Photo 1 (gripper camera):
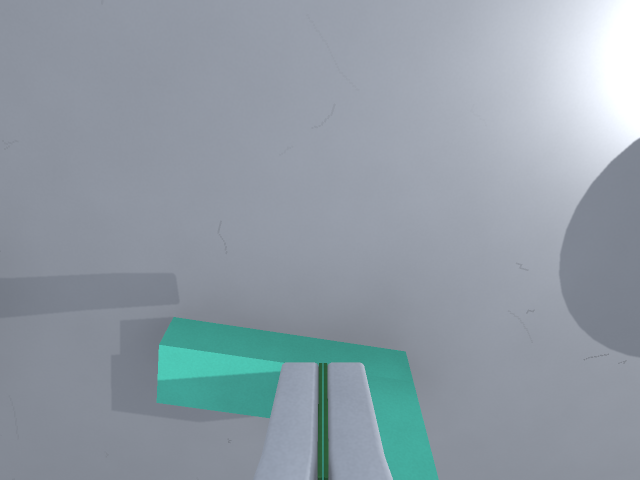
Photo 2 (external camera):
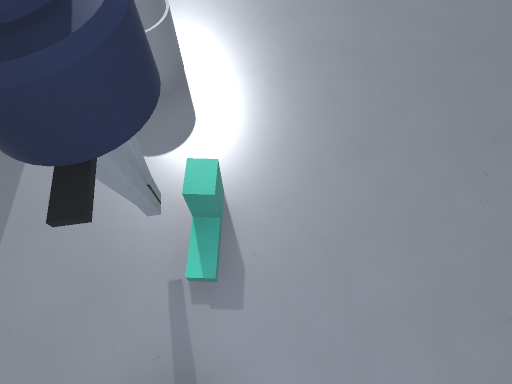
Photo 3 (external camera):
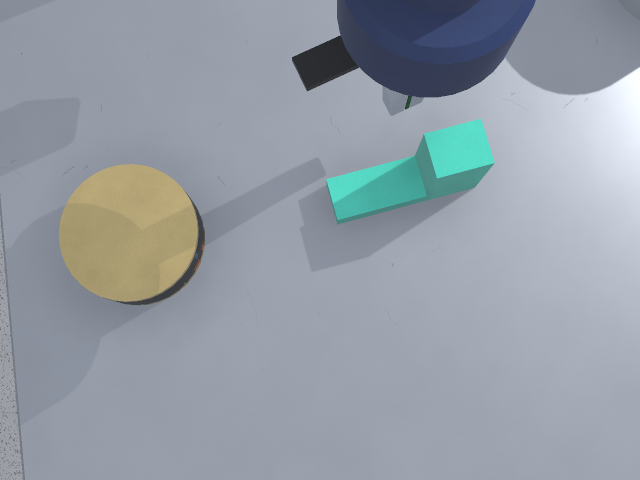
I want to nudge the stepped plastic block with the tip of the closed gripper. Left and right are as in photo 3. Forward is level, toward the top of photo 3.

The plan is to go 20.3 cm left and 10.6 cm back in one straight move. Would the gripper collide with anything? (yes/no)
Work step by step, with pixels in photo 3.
Path of the gripper's tip: [402, 99] to [57, 275]
Height above the table: 5.6 cm to 5.6 cm
Nothing is in the way.
Answer: no
